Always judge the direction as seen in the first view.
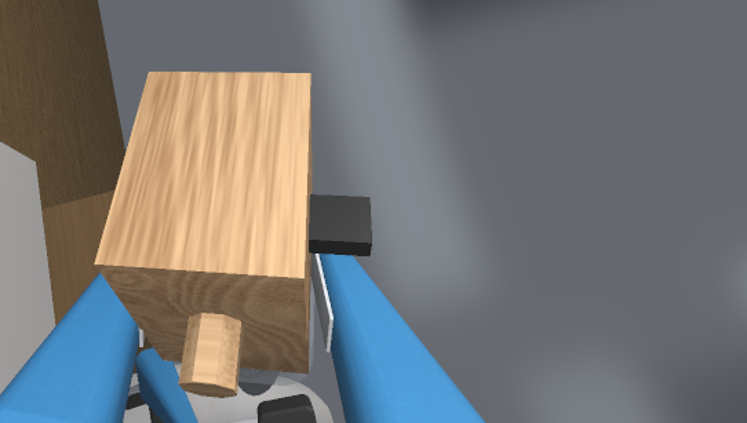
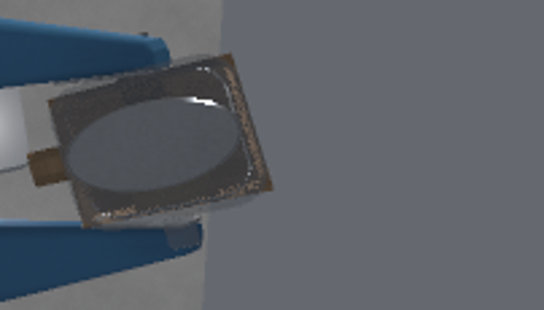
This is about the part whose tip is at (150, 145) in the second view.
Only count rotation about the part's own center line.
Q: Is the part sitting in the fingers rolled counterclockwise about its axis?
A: No

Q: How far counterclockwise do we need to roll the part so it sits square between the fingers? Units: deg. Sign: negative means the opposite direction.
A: +6
